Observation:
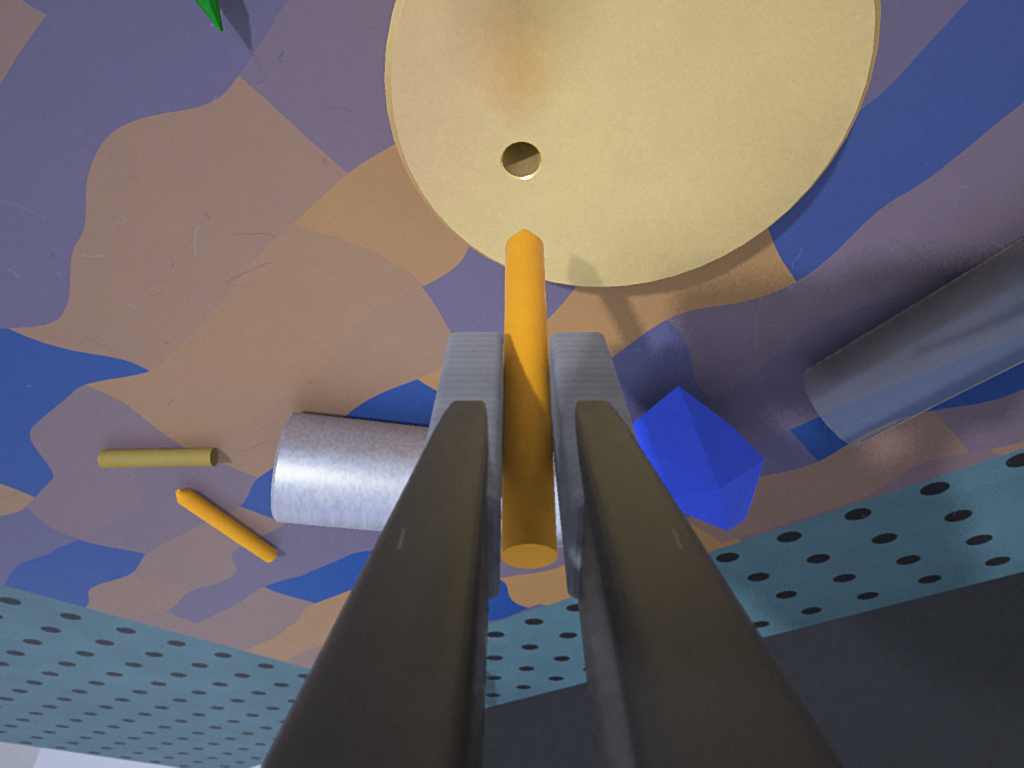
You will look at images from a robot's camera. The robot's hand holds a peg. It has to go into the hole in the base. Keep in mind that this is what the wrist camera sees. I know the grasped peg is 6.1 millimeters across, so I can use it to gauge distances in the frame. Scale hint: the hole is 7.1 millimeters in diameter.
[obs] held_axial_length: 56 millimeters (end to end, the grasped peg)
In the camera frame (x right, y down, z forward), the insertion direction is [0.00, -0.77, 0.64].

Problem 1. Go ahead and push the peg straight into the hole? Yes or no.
Yes. It's lined up and straight, so push it straight in.
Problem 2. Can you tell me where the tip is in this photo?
(524, 233)
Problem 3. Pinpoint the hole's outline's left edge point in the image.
(502, 161)
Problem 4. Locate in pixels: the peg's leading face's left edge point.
(518, 233)
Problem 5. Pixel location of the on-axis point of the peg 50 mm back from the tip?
(528, 510)
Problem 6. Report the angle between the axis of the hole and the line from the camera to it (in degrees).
31.7 degrees
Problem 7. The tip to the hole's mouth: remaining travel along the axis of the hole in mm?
20.7 mm
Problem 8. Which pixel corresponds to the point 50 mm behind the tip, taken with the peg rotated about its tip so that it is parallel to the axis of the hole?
(529, 510)
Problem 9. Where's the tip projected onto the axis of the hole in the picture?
(522, 232)
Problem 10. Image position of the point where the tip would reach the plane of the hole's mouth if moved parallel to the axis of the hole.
(522, 162)
